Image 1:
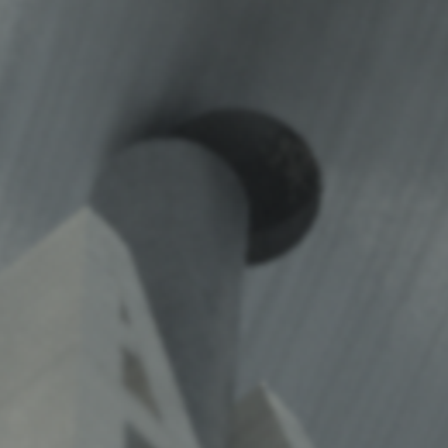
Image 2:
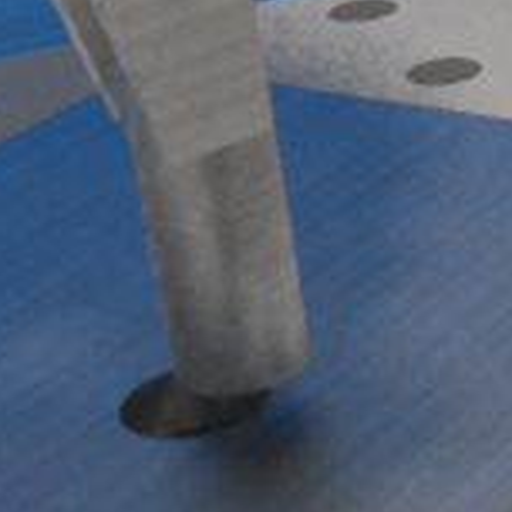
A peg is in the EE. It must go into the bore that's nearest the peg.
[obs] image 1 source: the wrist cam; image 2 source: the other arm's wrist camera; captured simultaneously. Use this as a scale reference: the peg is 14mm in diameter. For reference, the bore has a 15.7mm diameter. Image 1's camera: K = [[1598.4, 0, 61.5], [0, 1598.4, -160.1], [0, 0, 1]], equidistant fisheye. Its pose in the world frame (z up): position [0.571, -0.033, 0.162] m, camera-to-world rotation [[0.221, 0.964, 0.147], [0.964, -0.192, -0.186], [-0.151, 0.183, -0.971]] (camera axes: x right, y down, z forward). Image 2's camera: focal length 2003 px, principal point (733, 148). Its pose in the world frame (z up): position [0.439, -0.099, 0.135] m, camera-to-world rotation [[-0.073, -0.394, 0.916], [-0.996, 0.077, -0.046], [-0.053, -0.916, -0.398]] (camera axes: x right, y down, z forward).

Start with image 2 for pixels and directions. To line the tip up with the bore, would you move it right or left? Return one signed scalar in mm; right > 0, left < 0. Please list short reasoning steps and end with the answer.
Tip at (242, 362), bore at (195, 399)
Gap along the axis ≈ 4.4 mm
Pushed straight in, it lands at (249, 398)
Its miss has a component of 52.6 px right
Scale that way ≈ 9.91 px/mm
Offset = 52.6 / 9.91 = 5.3 mm
So: -5.3

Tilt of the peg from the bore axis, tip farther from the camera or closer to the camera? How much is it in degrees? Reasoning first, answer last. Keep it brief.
If it were straight, the peg would be seen about 62° from end-on
It's seen about 63° from end-on
Its rear end leans 63 - 62 = 1° farther from the camera, so its tip points closer to the camera
So: closer, 1 degree

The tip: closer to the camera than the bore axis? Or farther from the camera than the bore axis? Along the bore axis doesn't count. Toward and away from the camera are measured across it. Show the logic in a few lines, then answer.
Image 2: tip at (242, 362), bore at (195, 399)
Image 1: tip at (167, 212), bore at (235, 189)
Let g be the gap along the axis, d the offset away from image 2's camera, and s the offset to the right in image 2
s ≈ 5.3 mm
In image 2 it looks 2.9 mm out along the axis: 0.88 g + 0.48 d - 0.01 s = 2.9
In image 1 it looks 2.7 mm out along the axis: 0.39 g + 0.78 d + 0.48 s = 2.7
Solving: g = 4.5 mm, d = -2.0 mm
So: closer
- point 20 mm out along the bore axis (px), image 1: (222, 290)
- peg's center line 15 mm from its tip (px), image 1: (153, 292)
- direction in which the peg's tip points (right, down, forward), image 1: [0.14, -0.20, 0.97]
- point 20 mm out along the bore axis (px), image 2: (164, 227)
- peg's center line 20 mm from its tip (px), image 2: (211, 185)
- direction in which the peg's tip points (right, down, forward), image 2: [0.06, 0.92, 0.38]
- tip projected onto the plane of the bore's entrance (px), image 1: (172, 193)

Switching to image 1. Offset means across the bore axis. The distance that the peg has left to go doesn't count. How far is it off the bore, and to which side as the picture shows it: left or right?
5.5 mm to the left

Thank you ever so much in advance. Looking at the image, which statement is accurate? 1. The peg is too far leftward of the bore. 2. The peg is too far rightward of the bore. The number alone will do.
1
